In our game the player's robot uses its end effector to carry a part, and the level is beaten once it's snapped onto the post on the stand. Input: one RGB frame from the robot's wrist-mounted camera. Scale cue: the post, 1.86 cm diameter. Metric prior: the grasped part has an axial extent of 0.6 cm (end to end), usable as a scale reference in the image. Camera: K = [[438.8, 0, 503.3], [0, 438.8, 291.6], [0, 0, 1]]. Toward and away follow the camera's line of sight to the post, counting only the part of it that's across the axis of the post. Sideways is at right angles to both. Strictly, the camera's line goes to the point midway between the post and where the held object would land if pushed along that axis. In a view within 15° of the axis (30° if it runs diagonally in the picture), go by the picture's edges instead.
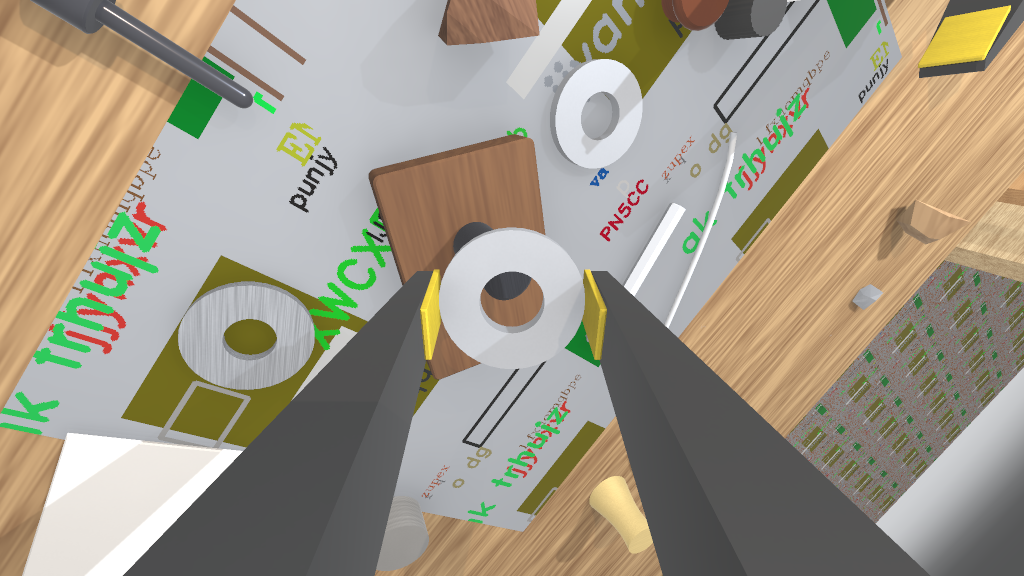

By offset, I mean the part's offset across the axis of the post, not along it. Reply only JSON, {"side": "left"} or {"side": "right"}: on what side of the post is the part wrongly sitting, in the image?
{"side": "left"}
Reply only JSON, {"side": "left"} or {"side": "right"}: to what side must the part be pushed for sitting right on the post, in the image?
{"side": "right"}
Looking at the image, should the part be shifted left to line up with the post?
No
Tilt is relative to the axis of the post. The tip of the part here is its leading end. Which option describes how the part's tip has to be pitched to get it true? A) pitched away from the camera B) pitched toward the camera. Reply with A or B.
B
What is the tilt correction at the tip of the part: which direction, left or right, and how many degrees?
Left, 11°
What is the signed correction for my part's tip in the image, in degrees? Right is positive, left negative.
-11°
